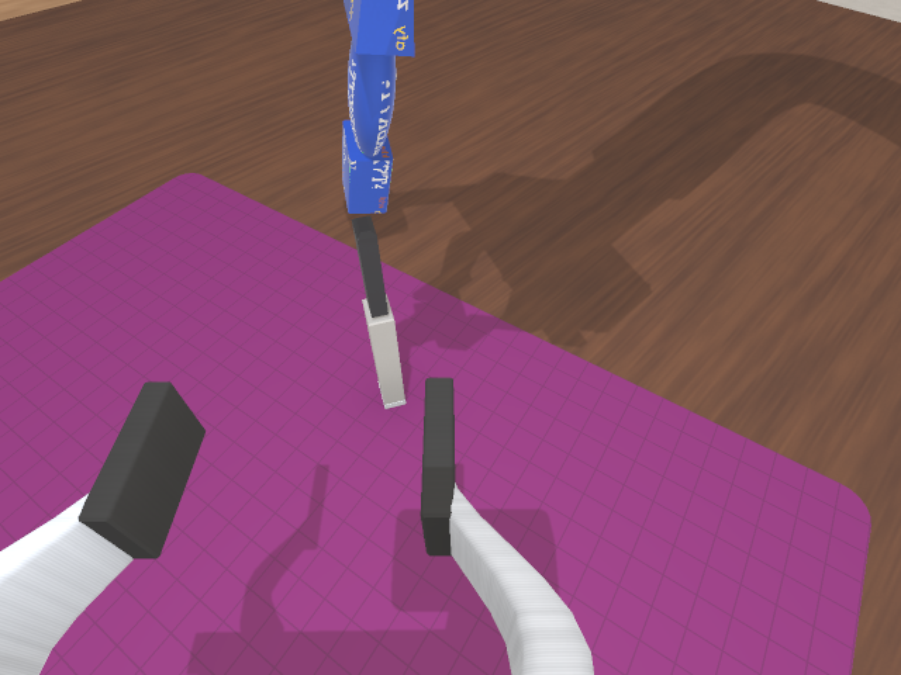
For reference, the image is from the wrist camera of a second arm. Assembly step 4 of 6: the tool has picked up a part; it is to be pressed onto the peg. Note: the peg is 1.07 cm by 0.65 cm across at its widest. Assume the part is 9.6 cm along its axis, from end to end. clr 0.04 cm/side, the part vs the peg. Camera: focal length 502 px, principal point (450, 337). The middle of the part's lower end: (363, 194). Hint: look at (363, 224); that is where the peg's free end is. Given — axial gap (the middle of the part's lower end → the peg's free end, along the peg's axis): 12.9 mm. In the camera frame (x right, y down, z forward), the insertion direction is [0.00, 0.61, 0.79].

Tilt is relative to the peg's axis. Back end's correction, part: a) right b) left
b

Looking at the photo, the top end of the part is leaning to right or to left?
right

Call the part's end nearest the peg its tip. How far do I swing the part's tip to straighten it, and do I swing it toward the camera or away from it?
10°, toward the camera

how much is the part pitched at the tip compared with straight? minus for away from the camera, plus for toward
-10°

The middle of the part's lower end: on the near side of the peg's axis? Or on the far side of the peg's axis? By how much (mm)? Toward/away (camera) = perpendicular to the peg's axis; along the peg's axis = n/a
2.5 mm to the near side

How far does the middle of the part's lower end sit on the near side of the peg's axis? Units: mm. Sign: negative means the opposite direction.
+2.5

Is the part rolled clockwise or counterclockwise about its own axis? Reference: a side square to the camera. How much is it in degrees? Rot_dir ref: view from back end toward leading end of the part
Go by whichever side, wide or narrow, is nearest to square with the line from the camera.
11° counterclockwise

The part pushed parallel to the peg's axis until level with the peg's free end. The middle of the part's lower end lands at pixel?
(369, 228)

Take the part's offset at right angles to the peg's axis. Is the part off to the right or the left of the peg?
It's off to the right.

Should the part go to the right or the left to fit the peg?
It should go to the left.

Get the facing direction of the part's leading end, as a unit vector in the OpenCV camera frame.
[-0.20, 0.49, 0.85]
